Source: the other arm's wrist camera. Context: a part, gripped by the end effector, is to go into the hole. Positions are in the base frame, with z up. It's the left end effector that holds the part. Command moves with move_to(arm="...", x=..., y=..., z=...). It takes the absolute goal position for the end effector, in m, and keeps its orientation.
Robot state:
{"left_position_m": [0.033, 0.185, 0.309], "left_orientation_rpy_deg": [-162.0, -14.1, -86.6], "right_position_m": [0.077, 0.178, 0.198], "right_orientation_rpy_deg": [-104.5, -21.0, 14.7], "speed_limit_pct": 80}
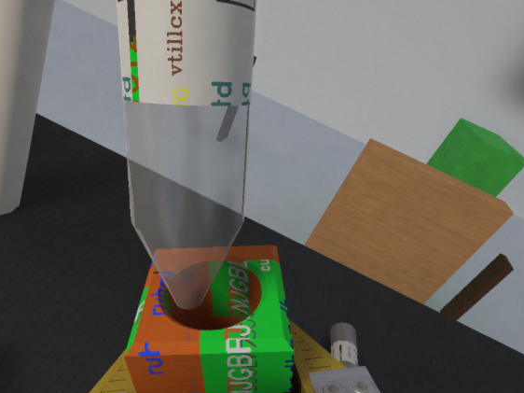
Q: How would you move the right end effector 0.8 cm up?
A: move_to(arm="right", x=0.077, y=0.178, z=0.206)
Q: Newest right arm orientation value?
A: [-104.5, -21.0, 14.7]
